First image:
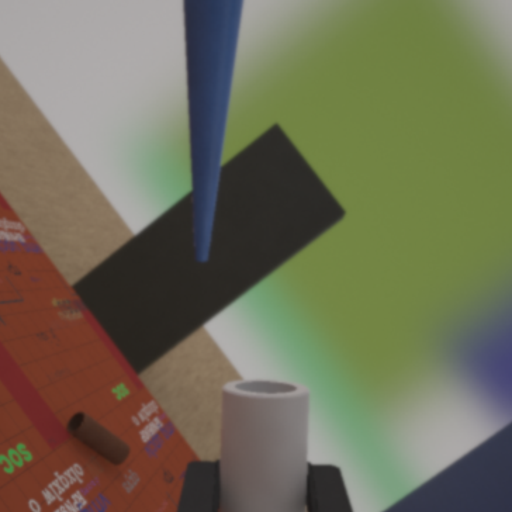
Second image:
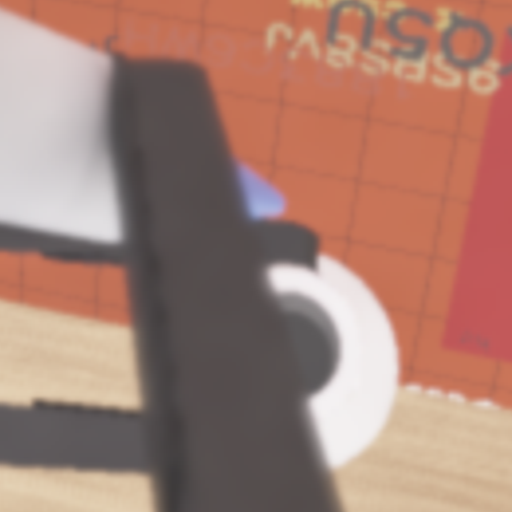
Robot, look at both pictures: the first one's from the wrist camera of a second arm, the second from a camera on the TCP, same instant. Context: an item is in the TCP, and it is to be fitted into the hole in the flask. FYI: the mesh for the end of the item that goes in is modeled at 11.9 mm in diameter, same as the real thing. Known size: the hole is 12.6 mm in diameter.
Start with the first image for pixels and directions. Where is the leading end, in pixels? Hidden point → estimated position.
[201, 259]

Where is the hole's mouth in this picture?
[266, 387]

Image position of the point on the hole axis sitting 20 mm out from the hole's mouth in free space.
[269, 287]

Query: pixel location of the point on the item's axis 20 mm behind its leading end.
[205, 156]

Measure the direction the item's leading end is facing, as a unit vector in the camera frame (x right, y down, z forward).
[-0.06, 0.95, 0.30]

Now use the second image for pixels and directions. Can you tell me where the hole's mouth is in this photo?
[288, 345]

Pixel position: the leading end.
[273, 202]

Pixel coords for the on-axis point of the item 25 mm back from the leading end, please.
[209, 182]

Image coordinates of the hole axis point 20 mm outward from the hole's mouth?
[288, 339]

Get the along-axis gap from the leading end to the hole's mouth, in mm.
25.2 mm

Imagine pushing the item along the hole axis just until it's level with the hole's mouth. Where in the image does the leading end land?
[275, 223]

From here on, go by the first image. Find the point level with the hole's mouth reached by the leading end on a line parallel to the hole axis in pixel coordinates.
[198, 386]

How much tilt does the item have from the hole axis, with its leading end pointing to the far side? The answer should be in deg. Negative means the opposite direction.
+14

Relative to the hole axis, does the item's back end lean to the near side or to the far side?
near side

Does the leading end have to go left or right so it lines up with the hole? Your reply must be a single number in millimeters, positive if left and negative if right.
-13.5

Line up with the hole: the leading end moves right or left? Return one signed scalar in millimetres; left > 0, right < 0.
-13.5

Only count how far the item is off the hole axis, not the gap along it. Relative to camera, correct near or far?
Far

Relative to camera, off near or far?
Near

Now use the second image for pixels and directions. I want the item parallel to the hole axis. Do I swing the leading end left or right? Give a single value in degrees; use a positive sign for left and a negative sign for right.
+14

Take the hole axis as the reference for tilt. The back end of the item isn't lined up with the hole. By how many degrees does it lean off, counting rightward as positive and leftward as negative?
-14°

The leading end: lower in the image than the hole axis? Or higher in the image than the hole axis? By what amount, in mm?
higher, 13.6 mm

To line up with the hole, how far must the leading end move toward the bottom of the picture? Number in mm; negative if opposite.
+13.6
